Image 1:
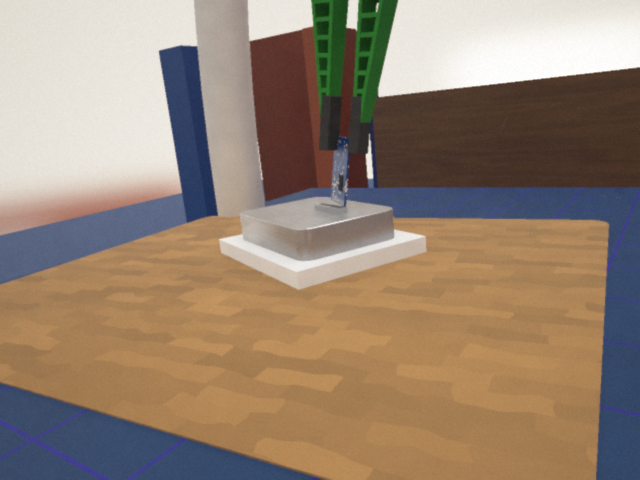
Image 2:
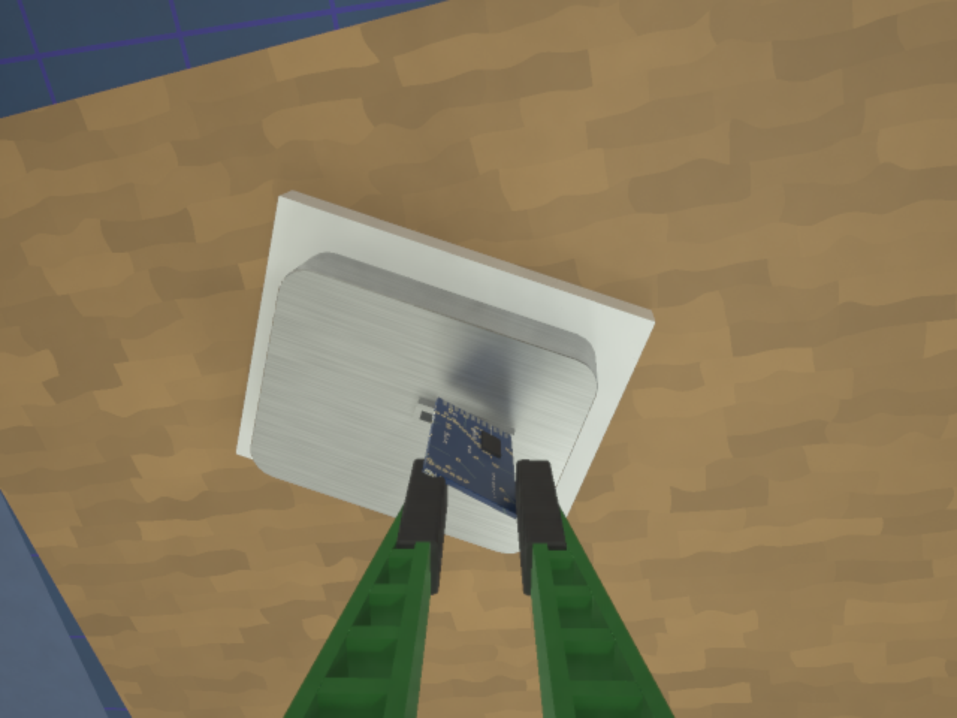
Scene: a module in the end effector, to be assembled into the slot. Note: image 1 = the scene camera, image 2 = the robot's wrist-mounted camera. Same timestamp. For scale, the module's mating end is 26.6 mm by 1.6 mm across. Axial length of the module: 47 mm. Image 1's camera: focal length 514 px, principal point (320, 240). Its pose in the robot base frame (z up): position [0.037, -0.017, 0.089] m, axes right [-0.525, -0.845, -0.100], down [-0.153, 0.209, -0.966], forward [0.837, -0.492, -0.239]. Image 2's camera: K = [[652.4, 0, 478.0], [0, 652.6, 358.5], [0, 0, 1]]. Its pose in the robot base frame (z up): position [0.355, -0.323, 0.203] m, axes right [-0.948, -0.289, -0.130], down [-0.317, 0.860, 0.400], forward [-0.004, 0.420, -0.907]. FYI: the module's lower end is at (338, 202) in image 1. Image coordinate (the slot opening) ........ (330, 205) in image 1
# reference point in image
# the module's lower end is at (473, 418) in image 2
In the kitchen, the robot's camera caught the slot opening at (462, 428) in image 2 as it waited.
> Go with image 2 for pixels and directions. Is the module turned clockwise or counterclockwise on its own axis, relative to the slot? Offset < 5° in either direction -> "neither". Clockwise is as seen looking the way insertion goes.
Clockwise
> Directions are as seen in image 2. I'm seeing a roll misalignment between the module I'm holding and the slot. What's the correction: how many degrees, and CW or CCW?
12° CCW
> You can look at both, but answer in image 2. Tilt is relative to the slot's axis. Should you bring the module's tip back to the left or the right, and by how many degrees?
The right, 5°
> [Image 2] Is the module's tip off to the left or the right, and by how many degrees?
The left, 5°
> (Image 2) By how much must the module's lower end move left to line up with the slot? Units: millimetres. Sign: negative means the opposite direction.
2.5
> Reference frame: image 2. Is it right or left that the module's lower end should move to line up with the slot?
Left
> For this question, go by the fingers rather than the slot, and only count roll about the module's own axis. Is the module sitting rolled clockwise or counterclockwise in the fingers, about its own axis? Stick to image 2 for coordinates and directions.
Clockwise
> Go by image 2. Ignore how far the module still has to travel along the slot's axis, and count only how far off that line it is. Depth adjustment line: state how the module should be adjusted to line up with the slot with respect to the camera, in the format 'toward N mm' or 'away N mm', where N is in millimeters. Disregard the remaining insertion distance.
away 5.6 mm
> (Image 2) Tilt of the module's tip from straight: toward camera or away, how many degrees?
Away, 7°
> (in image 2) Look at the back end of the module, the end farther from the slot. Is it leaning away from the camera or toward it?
Toward it
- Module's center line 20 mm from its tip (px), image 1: (340, 175)
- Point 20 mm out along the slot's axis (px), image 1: (327, 178)
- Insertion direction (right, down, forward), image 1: [0.10, 0.97, 0.24]
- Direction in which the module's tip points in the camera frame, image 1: [-0.06, 0.97, 0.24]
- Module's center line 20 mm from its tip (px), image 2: (472, 445)
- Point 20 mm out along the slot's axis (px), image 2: (452, 462)
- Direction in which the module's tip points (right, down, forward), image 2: [0.01, -0.31, 0.95]
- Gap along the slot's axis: 1.1 mm
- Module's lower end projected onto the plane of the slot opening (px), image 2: (474, 416)
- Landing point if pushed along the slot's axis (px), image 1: (338, 204)
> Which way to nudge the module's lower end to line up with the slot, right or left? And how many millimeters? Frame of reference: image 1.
6.1 mm left
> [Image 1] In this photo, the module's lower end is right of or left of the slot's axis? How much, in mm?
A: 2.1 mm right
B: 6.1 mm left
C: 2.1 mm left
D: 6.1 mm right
D
